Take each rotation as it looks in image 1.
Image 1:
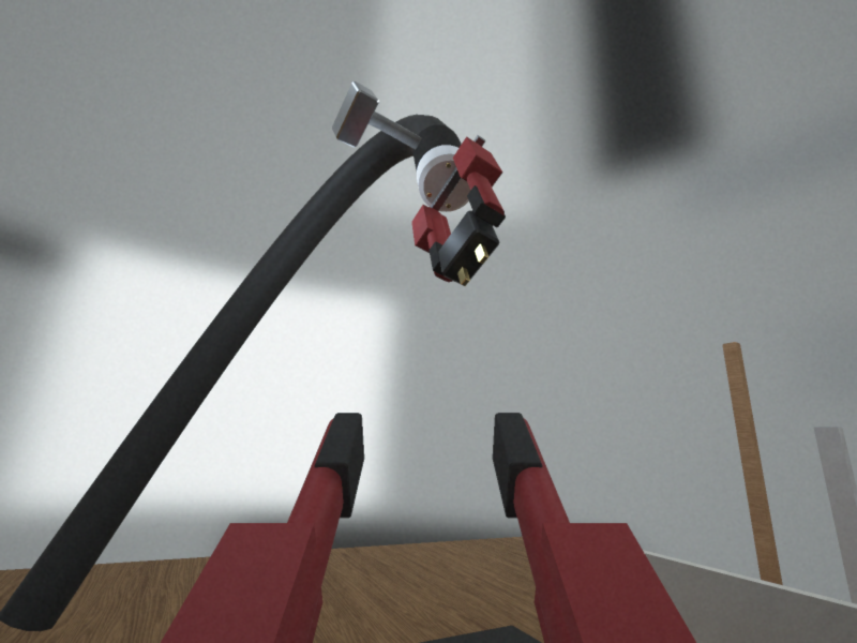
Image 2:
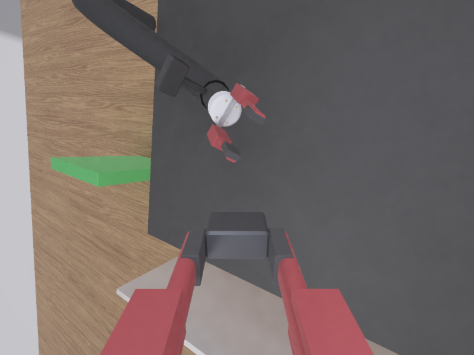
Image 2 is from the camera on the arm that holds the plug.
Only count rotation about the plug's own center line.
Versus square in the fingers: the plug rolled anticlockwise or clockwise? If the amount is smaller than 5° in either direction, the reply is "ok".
ok
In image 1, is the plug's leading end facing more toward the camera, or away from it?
toward
